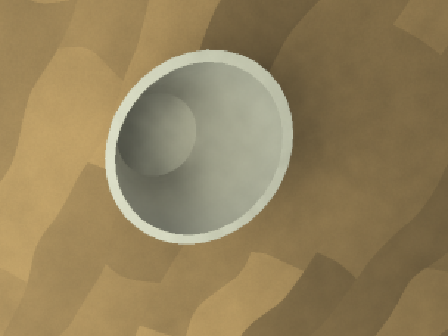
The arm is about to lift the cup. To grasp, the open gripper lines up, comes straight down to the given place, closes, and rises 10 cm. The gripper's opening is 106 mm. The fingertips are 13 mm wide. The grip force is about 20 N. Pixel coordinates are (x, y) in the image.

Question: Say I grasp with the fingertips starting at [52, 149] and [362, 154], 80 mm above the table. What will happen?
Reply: The fingers miss it, and close on air.
